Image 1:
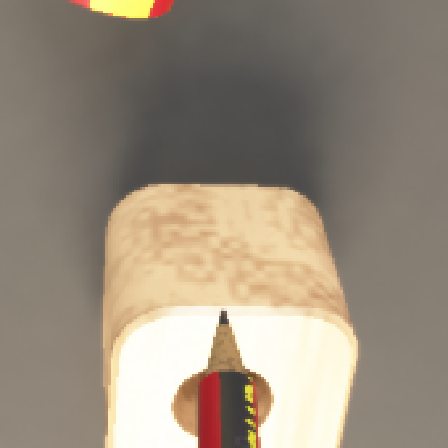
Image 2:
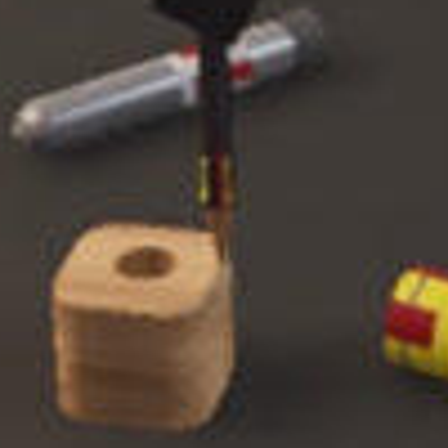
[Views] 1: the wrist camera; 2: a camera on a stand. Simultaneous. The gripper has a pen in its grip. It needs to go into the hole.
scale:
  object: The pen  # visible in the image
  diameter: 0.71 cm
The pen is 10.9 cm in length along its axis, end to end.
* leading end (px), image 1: (223, 311)
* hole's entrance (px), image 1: (222, 404)
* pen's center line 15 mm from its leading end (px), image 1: (226, 394)
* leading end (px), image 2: (220, 266)
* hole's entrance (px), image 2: (146, 263)
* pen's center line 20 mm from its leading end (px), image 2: (218, 179)
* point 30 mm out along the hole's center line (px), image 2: (139, 138)
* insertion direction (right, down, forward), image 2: [0.00, 0.92, 0.40]
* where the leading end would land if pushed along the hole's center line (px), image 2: (220, 267)
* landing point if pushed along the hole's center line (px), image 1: (223, 310)
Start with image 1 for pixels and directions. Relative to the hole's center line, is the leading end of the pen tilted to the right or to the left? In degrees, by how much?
right, 4°
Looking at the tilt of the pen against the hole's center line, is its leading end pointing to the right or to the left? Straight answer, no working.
right
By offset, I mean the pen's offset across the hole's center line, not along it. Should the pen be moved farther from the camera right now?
Yes
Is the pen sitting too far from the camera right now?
No
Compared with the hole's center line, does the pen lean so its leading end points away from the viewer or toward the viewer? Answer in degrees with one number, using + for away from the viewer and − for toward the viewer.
0
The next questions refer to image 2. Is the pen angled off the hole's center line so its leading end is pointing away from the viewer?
no
